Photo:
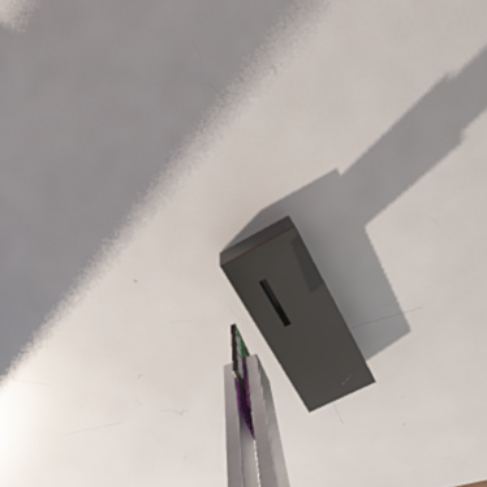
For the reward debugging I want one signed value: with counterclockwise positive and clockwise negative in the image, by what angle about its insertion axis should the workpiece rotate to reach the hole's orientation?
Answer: 6°
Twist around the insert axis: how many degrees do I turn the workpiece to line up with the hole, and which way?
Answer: 6°, counterclockwise
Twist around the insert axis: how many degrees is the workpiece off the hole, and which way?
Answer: 6°, clockwise
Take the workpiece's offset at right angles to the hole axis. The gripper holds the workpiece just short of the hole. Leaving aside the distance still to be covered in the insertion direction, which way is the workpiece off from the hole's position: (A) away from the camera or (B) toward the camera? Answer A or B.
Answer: A
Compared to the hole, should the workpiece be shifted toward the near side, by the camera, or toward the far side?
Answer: Toward the near side, 5.7 mm.
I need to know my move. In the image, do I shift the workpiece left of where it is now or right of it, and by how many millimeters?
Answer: Right of it, 16.3 mm
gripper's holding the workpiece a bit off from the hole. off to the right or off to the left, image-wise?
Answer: to the left
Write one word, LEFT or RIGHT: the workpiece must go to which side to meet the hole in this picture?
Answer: RIGHT
